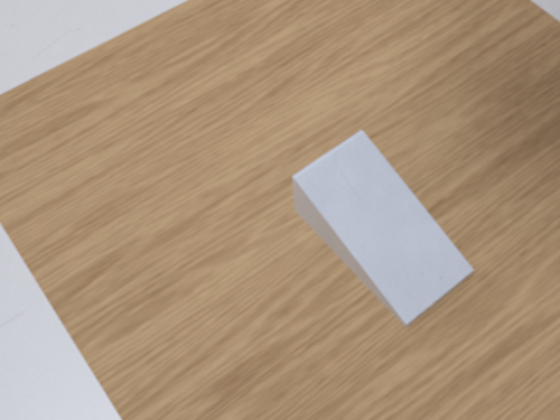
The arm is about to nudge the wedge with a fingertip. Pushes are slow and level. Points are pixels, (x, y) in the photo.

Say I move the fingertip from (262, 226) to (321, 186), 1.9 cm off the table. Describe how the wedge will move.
It slides, and turns clockwise by about 20° (seen from above).
